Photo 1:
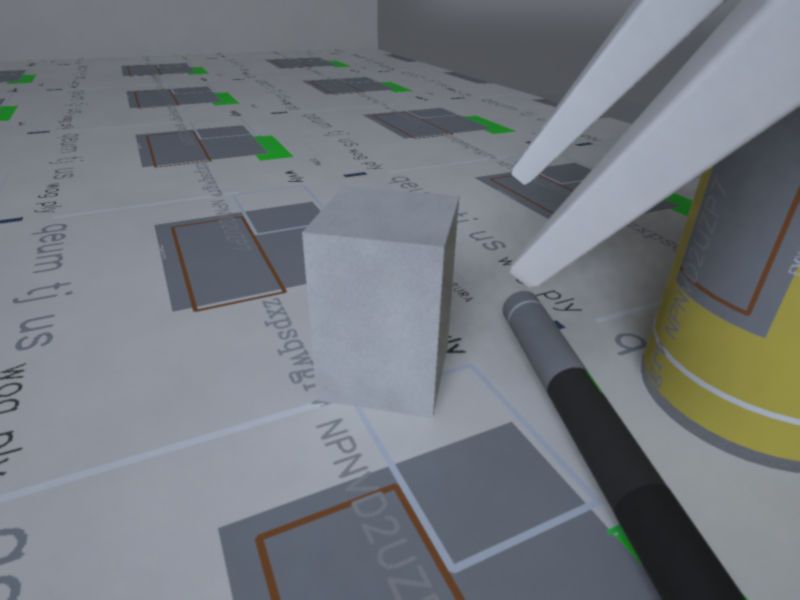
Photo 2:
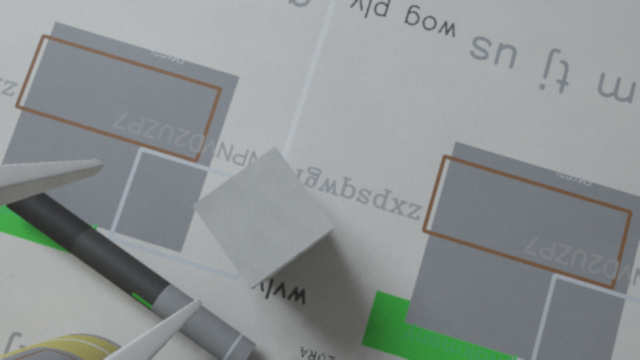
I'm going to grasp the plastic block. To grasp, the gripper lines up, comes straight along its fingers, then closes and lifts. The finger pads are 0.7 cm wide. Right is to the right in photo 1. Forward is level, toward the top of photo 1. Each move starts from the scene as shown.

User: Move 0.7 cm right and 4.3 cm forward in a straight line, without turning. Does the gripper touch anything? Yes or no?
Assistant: No

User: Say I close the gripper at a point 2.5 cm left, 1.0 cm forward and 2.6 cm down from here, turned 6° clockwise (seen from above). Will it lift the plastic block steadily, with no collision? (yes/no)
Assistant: no

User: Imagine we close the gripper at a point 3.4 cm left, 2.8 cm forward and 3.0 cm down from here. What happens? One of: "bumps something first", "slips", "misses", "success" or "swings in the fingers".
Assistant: success
